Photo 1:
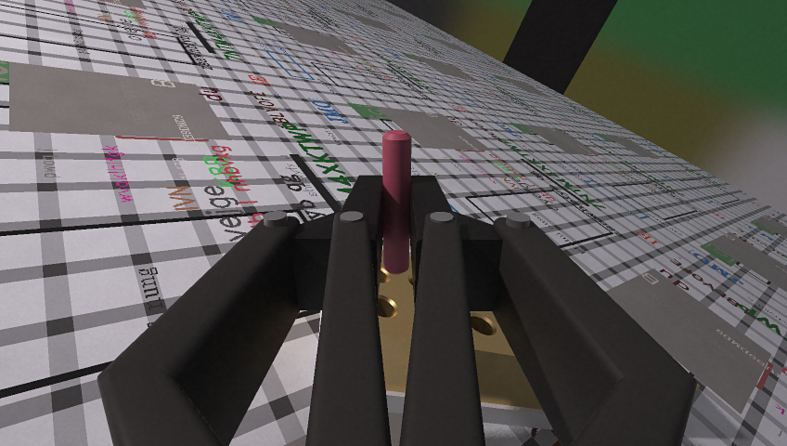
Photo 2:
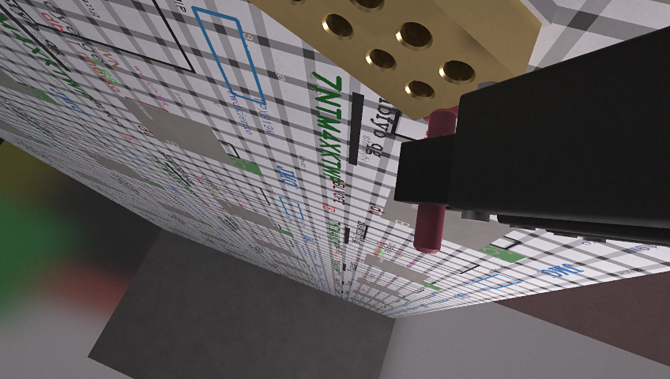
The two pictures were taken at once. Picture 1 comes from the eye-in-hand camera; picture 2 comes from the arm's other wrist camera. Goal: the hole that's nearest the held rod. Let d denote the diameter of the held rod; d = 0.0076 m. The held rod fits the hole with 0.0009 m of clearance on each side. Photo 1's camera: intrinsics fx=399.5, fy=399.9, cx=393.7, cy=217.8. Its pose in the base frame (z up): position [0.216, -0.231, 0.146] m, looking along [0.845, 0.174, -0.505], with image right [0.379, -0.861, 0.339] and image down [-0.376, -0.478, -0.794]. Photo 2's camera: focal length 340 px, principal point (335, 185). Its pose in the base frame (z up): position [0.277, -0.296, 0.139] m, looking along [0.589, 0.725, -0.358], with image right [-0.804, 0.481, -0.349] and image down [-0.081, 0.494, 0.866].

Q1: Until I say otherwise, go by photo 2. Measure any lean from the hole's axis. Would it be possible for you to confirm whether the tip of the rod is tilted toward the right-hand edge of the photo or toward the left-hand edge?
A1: It is tilted toward the left-hand edge.

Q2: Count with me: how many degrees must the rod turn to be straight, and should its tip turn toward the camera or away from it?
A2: 12.2 degrees, away from the camera.

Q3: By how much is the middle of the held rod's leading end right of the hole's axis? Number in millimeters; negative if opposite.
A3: 1
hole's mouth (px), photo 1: (381, 305)
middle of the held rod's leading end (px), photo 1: (396, 270)
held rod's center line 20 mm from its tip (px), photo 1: (396, 208)
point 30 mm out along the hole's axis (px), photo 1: (414, 223)
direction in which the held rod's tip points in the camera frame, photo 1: [0.00, 0.91, 0.42]
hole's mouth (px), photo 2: (457, 73)
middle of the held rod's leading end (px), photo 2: (443, 111)
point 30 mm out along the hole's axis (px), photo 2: (422, 157)
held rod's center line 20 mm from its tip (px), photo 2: (435, 178)
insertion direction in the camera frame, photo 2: [0.41, -0.88, 0.23]
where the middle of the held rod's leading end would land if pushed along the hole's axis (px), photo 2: (459, 72)
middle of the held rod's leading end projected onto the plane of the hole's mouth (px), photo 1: (381, 307)

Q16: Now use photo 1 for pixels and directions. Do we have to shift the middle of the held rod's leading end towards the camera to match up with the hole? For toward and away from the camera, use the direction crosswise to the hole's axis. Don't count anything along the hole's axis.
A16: no

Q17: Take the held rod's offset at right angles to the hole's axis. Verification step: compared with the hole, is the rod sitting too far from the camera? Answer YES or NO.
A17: NO

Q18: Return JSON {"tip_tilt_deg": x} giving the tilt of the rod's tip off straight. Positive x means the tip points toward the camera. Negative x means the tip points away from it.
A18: {"tip_tilt_deg": -4.3}
